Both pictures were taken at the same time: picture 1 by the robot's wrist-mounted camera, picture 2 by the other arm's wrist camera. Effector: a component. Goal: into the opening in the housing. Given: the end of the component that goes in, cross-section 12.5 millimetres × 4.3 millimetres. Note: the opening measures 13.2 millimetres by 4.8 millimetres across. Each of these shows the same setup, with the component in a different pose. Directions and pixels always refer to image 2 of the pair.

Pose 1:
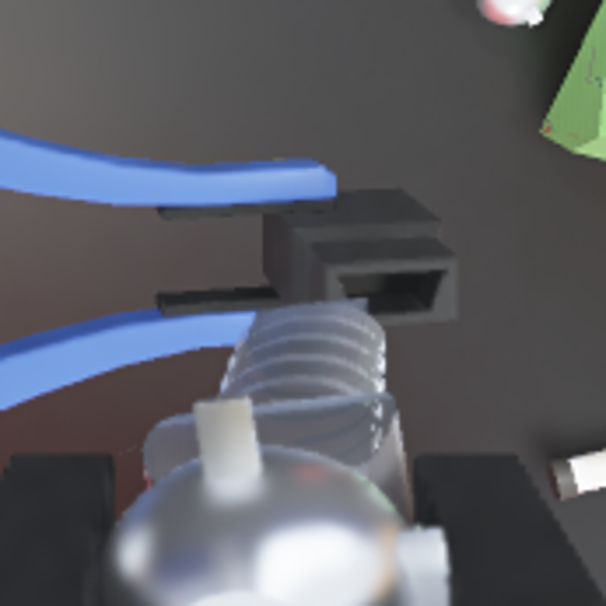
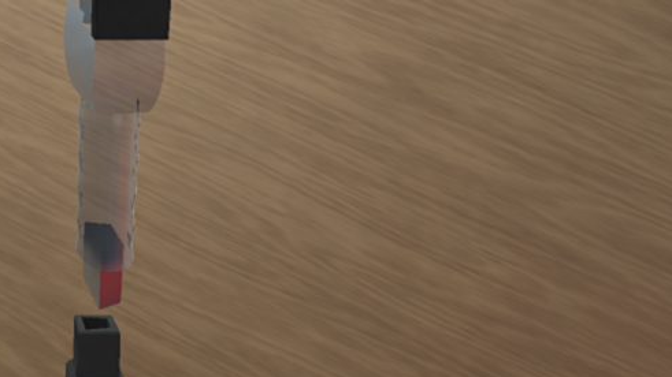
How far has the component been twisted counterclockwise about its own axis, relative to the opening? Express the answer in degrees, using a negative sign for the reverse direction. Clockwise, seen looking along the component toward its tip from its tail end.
+10

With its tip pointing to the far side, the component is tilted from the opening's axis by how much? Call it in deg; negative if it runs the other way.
+18
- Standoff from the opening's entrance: 7.6 mm

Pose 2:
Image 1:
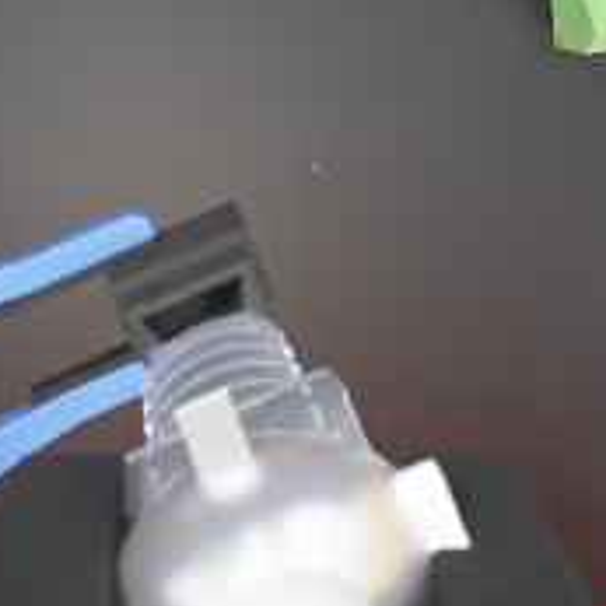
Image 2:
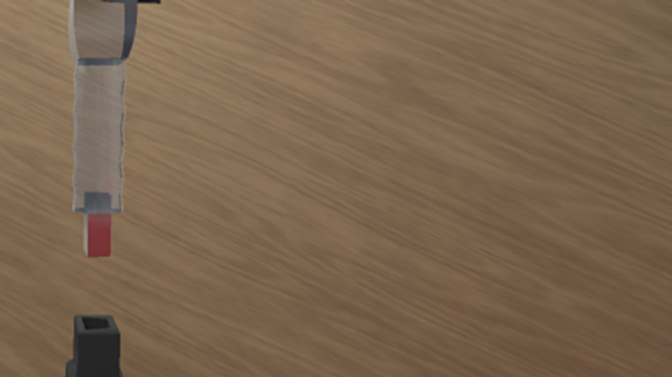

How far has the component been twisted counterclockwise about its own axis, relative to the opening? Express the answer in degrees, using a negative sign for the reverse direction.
0

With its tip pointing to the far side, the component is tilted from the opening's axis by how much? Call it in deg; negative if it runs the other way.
0
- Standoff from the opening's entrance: 13.1 mm

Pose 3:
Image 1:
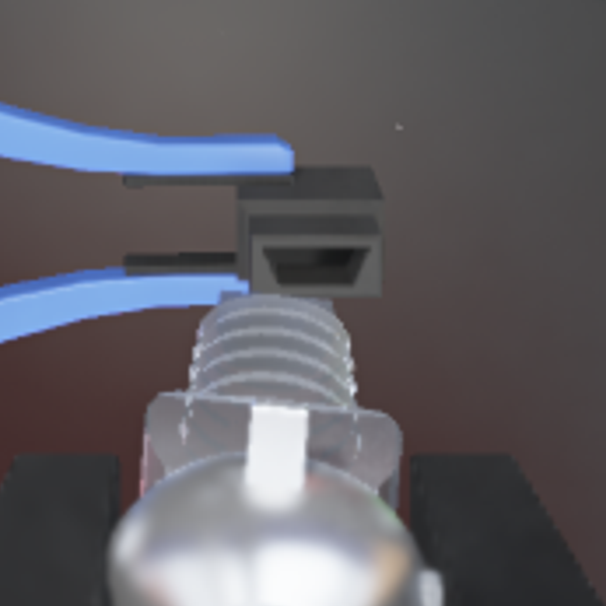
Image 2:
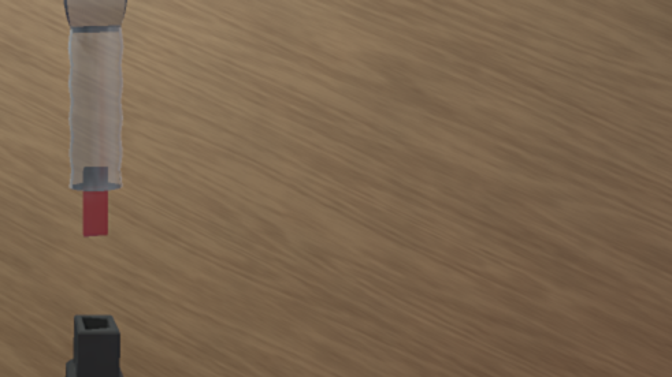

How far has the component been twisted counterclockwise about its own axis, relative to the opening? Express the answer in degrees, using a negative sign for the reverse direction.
-4

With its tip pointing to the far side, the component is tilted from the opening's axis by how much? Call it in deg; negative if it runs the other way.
+3
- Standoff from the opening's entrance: 17.7 mm

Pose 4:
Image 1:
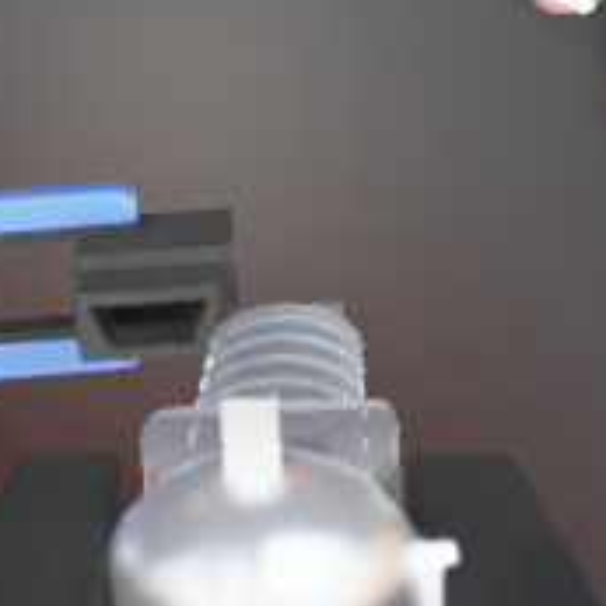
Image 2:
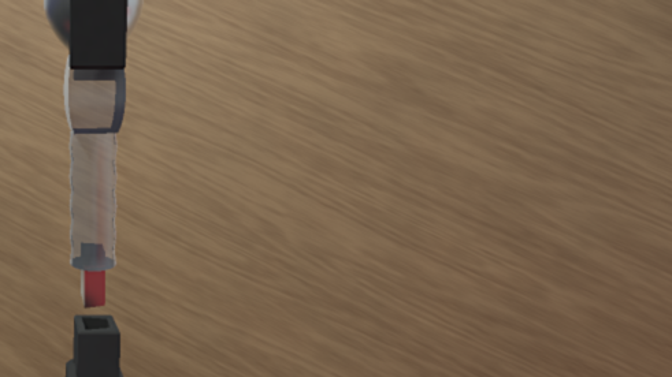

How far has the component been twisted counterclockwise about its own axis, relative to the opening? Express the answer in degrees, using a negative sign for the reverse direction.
0

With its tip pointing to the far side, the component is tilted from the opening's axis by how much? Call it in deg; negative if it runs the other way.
+4
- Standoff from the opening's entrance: 1.5 mm

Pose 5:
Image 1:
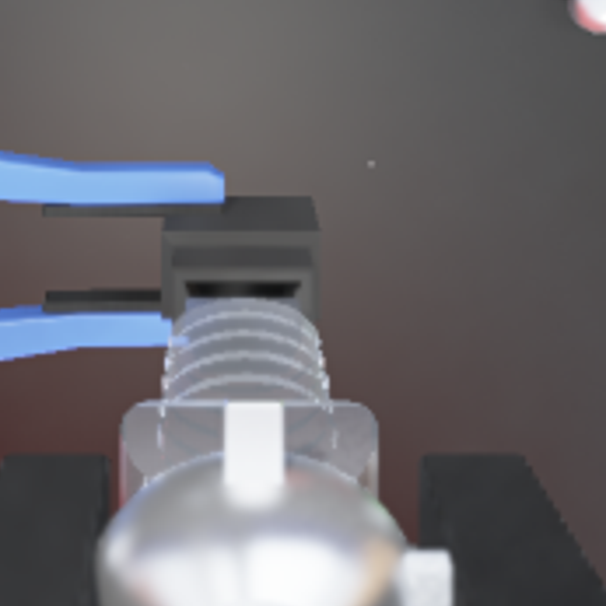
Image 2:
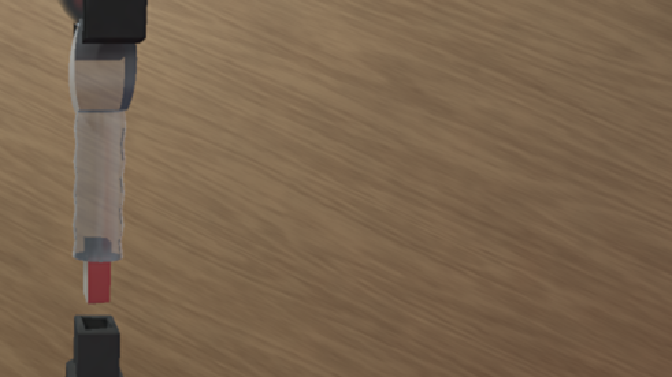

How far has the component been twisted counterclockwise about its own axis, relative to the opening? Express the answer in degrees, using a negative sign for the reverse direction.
0

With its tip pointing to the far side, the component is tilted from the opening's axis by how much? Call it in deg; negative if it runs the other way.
0
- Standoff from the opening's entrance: 4.6 mm

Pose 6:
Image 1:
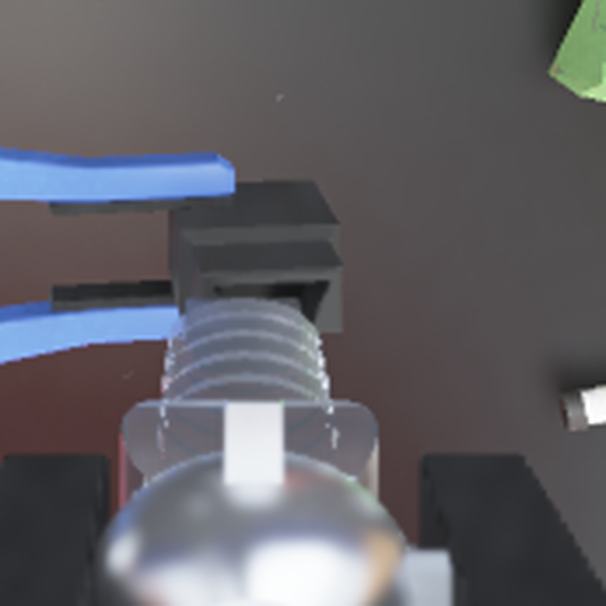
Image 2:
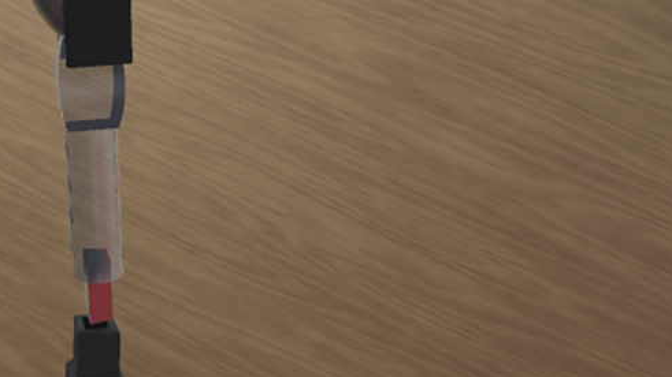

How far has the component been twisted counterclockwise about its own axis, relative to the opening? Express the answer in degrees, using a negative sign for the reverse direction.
0

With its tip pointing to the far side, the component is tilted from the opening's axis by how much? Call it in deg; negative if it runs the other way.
+7
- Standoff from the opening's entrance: 2.5 mm
